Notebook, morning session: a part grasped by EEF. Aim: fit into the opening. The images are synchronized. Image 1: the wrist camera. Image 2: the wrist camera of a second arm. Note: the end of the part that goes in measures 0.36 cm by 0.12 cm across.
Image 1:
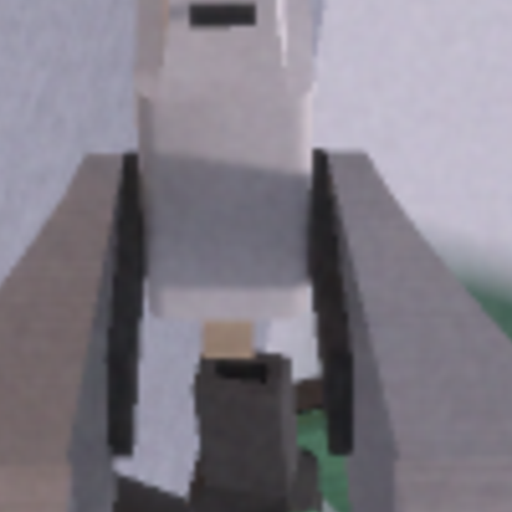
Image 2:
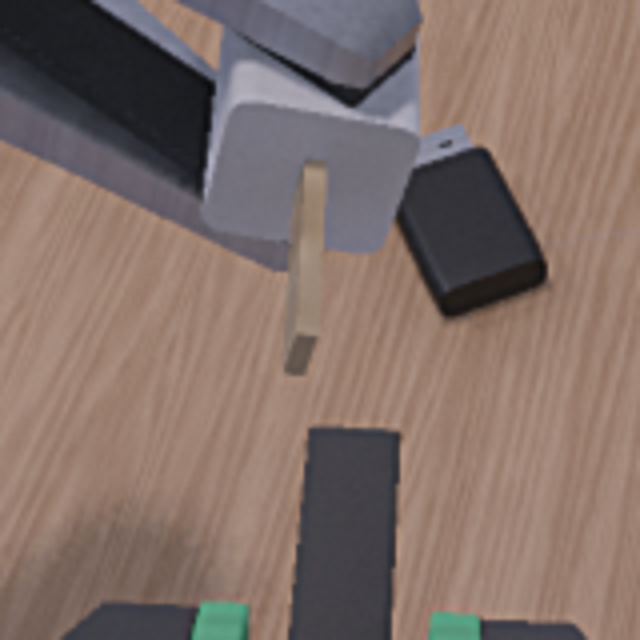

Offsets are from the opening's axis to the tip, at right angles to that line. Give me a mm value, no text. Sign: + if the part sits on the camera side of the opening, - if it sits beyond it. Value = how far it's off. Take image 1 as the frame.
3.0

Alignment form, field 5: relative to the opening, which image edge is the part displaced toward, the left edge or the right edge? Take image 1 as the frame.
Left edge

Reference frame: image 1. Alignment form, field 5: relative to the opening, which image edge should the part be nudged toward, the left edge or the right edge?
Right edge

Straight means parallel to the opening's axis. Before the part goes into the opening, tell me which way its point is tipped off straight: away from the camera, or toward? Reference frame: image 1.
Away

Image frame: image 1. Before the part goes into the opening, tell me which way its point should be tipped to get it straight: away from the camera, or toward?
Toward

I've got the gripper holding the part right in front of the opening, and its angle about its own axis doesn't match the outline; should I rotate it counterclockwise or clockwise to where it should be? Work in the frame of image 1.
Rotate it 12° clockwise.

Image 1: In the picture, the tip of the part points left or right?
left
